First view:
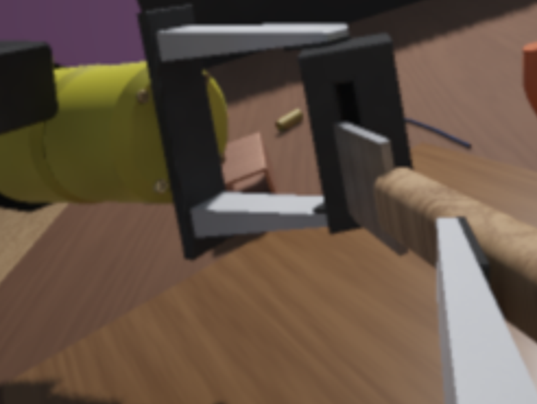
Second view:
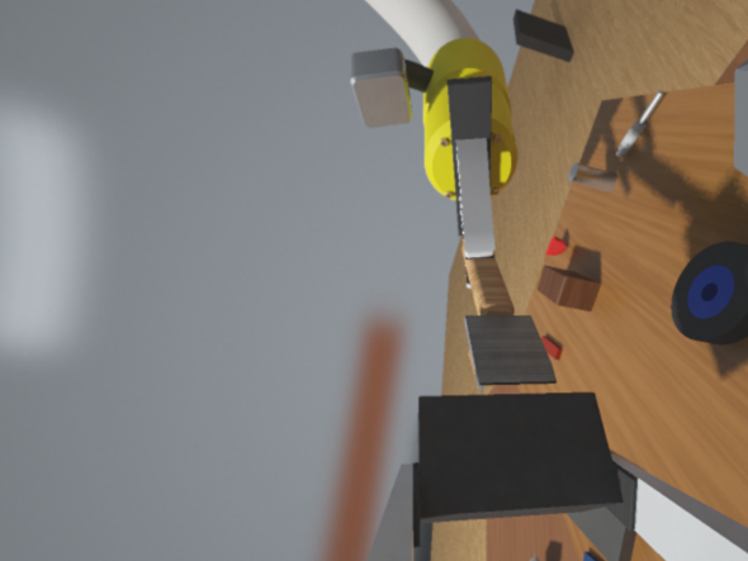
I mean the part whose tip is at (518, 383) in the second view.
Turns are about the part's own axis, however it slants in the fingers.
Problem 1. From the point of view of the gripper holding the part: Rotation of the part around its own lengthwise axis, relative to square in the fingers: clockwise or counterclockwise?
counterclockwise
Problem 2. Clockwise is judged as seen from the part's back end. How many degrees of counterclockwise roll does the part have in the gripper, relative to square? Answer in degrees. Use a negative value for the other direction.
10
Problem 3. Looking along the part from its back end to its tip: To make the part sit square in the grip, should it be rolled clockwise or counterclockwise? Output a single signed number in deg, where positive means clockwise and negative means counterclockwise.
10
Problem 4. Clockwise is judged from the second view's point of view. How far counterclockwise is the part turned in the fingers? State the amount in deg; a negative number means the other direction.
-10
